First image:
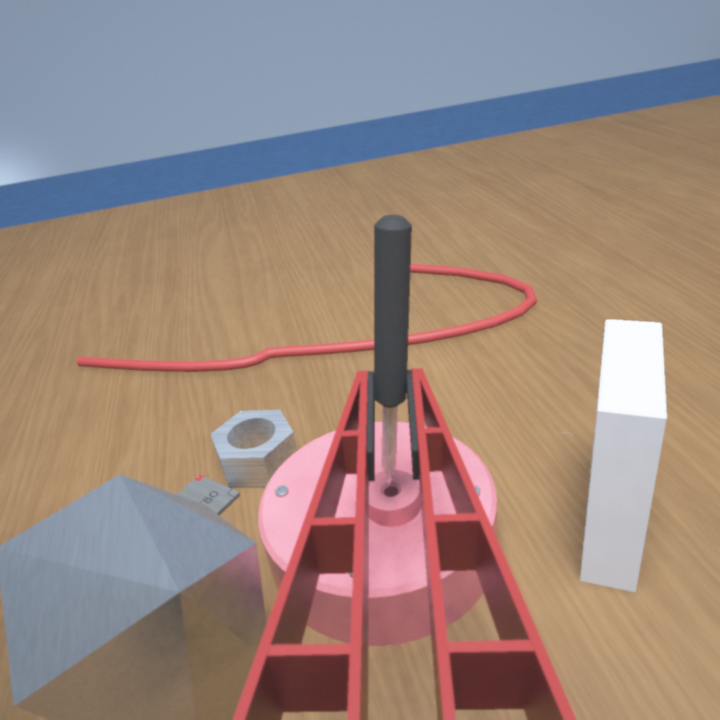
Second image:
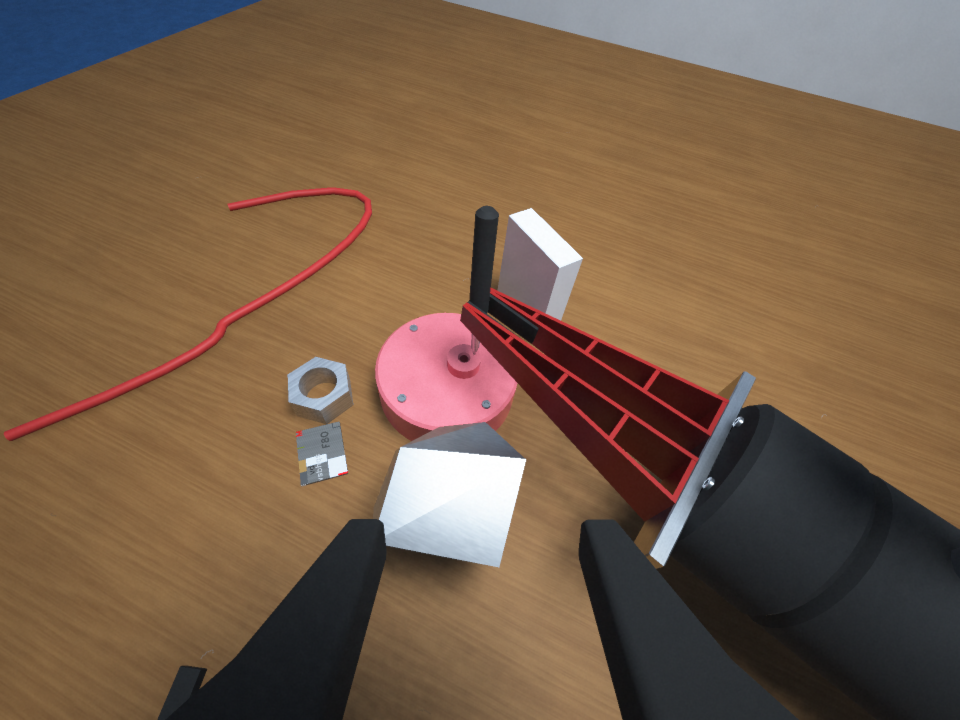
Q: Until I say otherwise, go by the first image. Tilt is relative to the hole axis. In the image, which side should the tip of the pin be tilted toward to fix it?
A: Right
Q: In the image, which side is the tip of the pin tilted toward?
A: Left
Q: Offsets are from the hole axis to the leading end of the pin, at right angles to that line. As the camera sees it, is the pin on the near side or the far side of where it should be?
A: the near side
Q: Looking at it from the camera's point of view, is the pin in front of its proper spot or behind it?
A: front
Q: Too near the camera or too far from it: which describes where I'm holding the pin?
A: Too near the camera.
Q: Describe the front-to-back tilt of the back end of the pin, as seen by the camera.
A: Leaning away from the camera
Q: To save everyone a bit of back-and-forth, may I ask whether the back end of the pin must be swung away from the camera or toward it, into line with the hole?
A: Toward
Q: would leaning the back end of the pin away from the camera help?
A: no
